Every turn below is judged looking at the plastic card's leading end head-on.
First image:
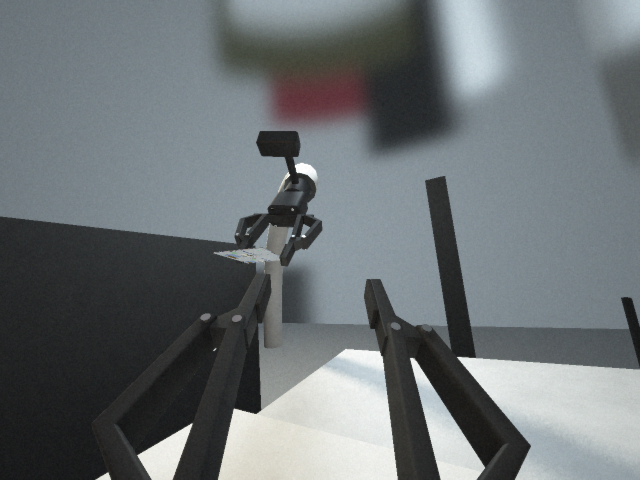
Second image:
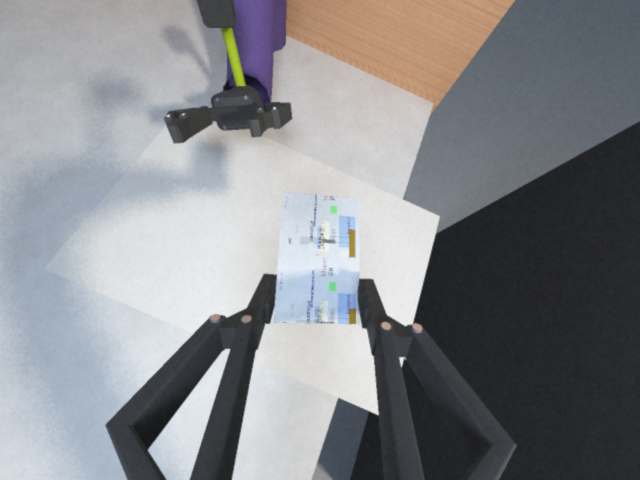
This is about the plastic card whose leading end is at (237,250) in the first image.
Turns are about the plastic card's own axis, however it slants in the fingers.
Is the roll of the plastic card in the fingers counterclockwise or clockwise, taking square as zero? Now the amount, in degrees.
counterclockwise, 8°
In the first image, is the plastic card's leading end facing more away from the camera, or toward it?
toward
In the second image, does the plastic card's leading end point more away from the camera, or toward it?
away
